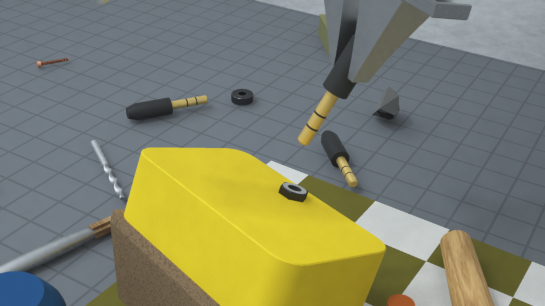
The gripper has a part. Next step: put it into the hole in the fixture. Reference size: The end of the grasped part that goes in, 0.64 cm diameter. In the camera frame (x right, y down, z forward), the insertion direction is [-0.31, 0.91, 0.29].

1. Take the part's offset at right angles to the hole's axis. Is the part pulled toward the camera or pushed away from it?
pushed
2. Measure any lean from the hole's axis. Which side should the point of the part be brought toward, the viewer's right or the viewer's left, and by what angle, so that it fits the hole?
The viewer's right, 12°
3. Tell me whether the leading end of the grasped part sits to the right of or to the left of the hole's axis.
Left
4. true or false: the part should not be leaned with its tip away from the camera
true
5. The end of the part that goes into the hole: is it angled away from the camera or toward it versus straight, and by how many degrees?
Away from the camera, 6°
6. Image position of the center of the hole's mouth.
(294, 188)
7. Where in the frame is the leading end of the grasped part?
(302, 142)
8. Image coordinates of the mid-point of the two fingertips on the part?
(348, 73)
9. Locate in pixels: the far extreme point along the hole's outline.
(295, 186)
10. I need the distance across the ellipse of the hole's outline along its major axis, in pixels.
15 px
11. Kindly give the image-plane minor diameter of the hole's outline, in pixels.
5 px
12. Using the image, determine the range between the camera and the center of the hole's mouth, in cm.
33.6 cm
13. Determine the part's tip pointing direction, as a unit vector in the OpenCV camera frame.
[-0.48, 0.79, 0.38]
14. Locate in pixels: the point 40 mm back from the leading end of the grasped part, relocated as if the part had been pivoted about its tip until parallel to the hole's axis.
(330, 63)
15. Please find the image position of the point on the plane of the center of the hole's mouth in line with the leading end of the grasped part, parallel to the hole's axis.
(288, 181)
